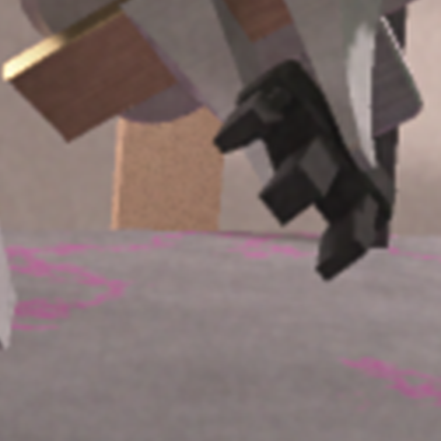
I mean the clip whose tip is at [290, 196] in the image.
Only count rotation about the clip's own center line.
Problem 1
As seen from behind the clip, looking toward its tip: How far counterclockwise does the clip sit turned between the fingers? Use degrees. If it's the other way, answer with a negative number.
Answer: -11

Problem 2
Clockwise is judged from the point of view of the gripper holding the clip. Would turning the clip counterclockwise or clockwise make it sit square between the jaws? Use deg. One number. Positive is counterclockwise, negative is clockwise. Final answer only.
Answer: 11
